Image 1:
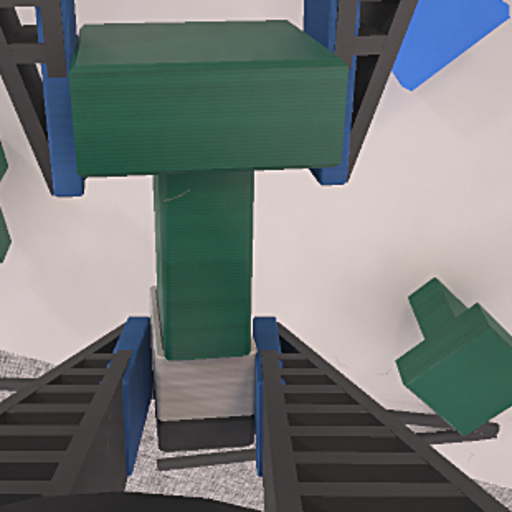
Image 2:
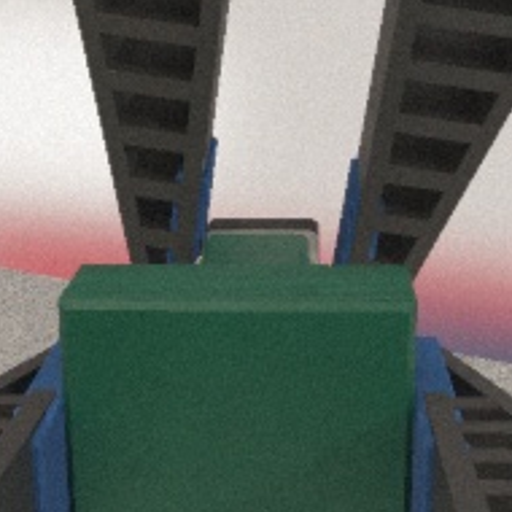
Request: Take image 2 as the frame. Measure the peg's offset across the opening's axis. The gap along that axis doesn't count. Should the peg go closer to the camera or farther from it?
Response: Farther

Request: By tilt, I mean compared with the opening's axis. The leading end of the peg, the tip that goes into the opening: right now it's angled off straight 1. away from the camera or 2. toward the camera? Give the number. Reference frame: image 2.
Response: 1

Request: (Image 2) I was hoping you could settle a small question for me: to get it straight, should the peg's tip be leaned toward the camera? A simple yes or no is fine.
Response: Yes
